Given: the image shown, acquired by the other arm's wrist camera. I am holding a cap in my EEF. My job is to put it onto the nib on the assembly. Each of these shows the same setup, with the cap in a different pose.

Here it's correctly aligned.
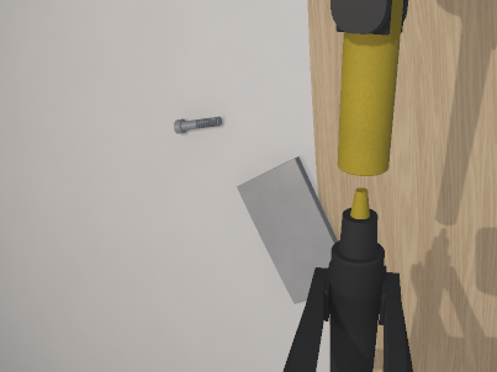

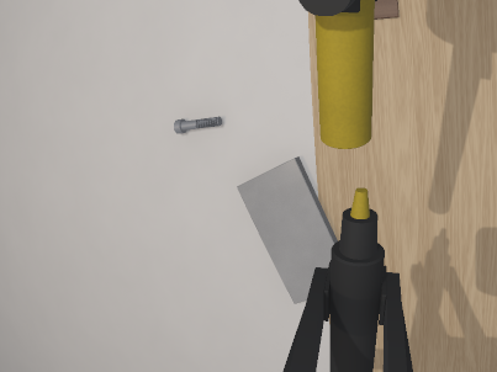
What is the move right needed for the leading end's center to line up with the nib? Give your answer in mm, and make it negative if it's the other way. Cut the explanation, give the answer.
4.7
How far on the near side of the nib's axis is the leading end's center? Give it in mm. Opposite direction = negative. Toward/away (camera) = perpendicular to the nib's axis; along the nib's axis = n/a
-3.0
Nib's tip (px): (361,190)
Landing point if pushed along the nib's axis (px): (343,184)

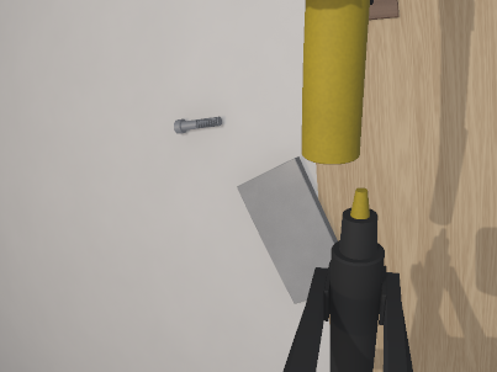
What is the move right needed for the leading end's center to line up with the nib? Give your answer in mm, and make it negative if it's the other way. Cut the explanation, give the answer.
7.8
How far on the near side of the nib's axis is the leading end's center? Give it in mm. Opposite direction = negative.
10.9
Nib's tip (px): (361,190)
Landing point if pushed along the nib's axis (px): (329,207)
